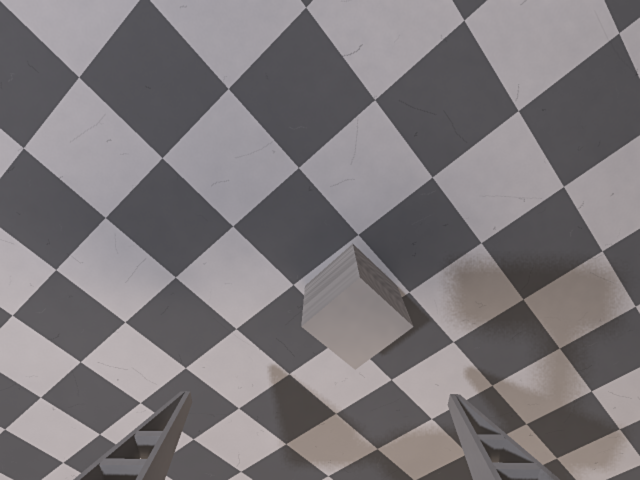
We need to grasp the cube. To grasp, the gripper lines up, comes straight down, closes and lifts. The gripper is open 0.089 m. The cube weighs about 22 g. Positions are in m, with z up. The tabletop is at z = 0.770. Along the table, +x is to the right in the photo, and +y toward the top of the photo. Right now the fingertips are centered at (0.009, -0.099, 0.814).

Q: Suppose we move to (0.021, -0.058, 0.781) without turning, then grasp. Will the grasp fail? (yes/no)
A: yes

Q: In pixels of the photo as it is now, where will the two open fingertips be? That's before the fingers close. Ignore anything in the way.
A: (236, 249) and (466, 252)
